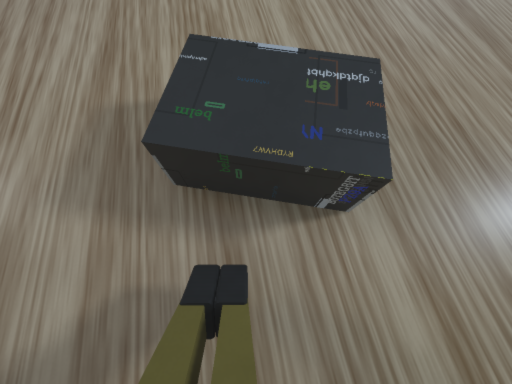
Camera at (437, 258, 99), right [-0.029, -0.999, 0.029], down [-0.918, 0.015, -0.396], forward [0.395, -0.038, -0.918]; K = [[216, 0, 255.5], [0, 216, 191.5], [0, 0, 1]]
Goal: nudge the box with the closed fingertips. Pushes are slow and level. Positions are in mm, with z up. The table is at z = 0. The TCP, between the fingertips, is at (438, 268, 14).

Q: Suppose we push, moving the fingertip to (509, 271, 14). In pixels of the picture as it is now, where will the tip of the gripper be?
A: (220, 124)

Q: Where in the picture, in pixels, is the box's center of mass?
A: (271, 125)

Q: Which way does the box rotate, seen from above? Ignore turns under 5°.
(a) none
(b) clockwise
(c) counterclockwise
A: b

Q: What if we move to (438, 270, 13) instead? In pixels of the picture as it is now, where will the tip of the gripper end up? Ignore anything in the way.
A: (214, 281)
